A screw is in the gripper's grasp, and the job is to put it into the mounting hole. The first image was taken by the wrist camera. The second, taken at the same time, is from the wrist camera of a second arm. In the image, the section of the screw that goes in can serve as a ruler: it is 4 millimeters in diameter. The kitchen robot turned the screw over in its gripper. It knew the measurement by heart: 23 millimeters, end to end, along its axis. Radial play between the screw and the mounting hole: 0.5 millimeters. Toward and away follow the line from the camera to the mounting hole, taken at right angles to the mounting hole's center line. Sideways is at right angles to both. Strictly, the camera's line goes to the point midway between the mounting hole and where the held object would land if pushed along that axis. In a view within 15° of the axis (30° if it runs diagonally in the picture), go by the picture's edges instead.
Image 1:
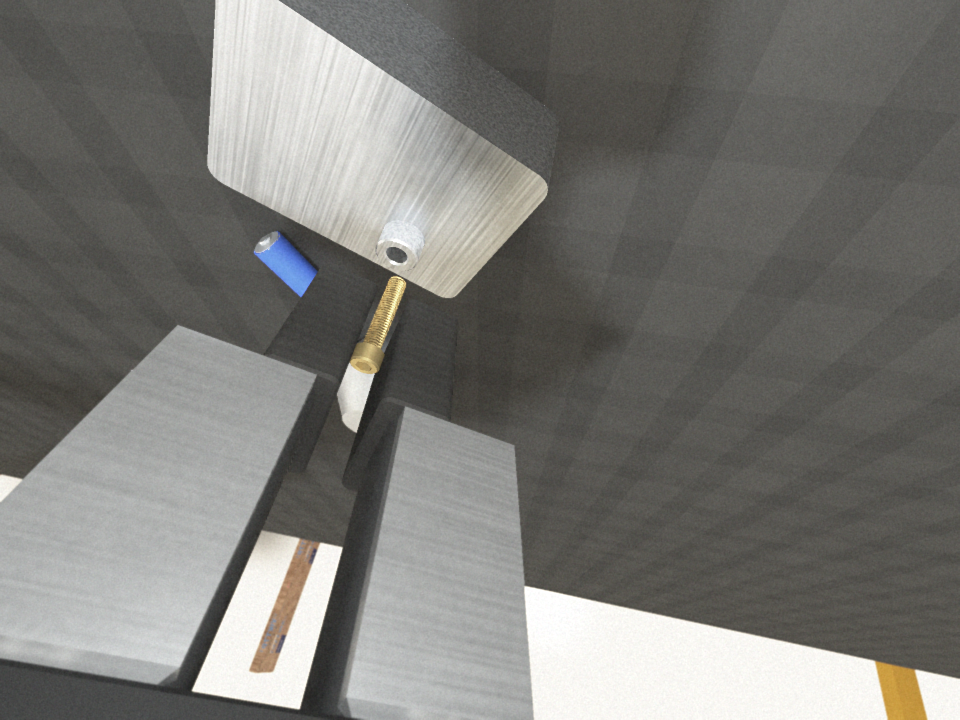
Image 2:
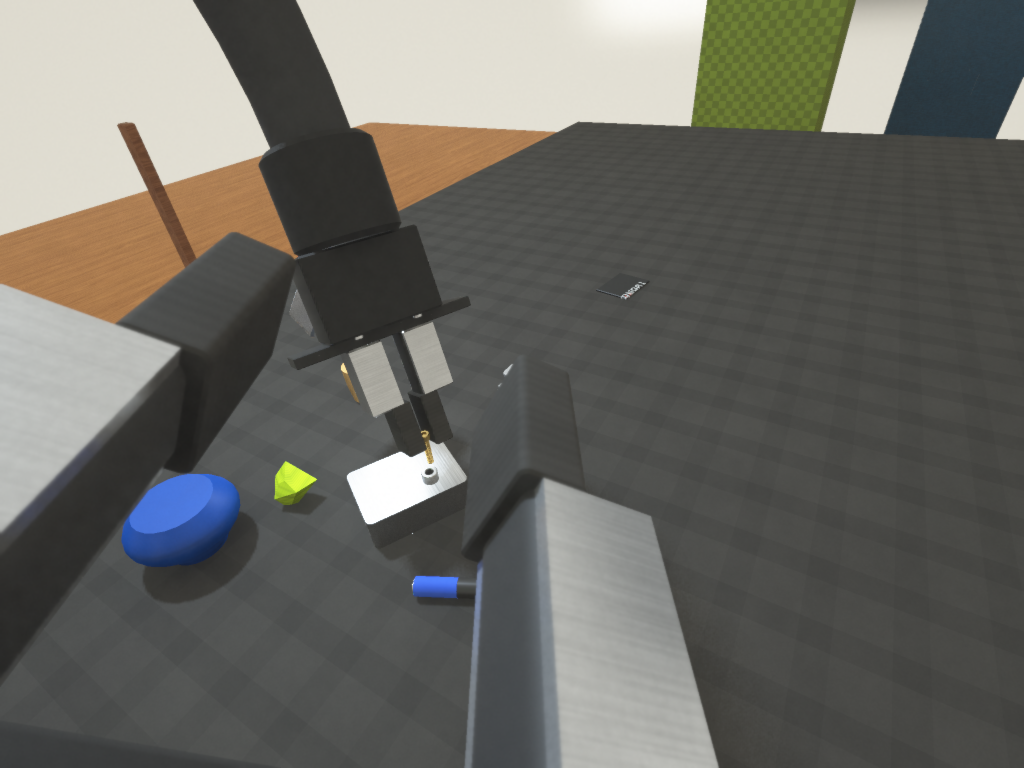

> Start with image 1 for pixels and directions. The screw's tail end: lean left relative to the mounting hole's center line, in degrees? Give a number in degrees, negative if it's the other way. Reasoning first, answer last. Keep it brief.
Leading end at [398, 282]
20 mm back along its center line: [368, 354]
If it were straight, that would be at [369, 354]
The difference has a component of 1.3 px left
At about 5.07 px/mm, that's 1.3 / 5.07 = 0.3 mm
Its tail end leans asin(0.3 / 20) = 1° that way, so its leading end points right
Answer: 1

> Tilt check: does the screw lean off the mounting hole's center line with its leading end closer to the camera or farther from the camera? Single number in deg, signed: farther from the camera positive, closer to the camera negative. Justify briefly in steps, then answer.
If it were straight, the screw would be seen about 52° from end-on
It's seen about 51° from end-on
Its tail end leans 52 - 51 = 1° closer to the camera, so its leading end points farther from the camera
Answer: 1

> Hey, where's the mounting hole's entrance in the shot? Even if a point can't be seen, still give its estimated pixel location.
[396, 256]

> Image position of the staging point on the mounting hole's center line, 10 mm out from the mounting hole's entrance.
[383, 288]

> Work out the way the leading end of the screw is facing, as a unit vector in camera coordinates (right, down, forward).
[0.20, -0.82, 0.54]

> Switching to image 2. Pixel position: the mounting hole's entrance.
[429, 471]

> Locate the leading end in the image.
[430, 461]

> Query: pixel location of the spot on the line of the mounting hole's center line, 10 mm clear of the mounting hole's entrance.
[426, 460]

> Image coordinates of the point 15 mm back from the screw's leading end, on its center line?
[426, 443]

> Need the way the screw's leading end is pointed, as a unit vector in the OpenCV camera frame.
[0.08, 0.79, 0.60]

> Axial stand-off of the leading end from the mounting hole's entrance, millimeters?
6.8 mm

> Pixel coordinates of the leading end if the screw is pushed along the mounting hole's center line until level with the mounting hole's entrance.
[432, 469]

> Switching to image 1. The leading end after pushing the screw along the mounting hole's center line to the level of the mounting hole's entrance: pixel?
[406, 260]
